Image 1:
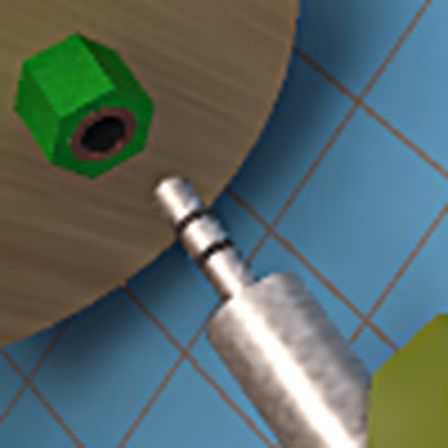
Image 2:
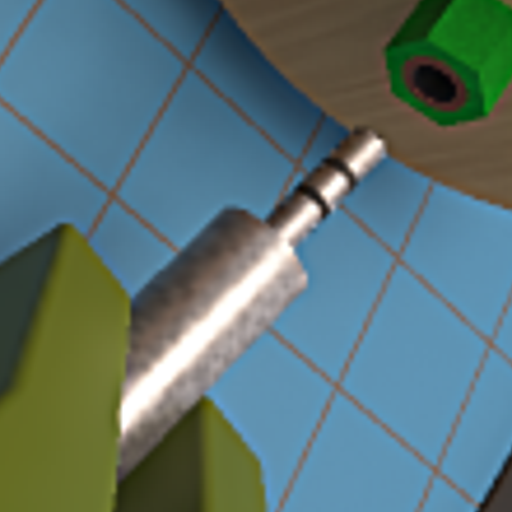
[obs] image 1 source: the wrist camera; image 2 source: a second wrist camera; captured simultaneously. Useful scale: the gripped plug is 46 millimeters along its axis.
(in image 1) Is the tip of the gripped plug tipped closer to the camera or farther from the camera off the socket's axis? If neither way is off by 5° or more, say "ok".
closer
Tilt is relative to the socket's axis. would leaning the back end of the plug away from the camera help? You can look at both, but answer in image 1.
no
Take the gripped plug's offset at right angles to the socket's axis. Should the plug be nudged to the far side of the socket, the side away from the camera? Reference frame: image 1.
No
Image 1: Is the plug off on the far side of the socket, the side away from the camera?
Yes
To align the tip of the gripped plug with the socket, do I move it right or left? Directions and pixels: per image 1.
left
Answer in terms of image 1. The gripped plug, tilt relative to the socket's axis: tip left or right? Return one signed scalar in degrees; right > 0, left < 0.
-1
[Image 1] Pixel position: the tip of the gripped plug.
(166, 185)
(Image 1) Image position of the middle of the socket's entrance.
(103, 134)
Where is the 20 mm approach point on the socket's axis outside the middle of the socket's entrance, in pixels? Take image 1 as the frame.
(213, 295)
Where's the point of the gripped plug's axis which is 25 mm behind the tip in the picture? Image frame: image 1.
(327, 411)
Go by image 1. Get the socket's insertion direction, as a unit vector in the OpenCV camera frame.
[-0.55, -0.68, 0.49]
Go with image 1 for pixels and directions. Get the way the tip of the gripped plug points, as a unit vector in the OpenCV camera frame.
[-0.58, -0.75, 0.31]
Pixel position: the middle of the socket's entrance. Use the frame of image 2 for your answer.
(434, 83)
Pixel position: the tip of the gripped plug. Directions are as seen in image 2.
(372, 139)
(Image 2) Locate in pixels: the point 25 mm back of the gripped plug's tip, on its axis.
(170, 343)
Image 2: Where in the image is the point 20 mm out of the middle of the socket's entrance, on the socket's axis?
(314, 254)
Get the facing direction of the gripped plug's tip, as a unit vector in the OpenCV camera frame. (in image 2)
[0.67, -0.65, 0.36]
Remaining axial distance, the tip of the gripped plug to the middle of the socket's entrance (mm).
5.6 mm
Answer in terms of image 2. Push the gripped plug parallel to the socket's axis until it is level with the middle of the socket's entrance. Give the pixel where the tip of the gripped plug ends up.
(404, 94)
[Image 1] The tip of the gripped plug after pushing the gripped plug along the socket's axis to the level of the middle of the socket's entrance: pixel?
(137, 143)
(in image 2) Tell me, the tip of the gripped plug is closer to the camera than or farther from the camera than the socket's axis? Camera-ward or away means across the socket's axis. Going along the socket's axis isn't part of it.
farther
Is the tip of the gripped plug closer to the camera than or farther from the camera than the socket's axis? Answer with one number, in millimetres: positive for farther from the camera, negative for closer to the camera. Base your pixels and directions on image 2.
+3.6
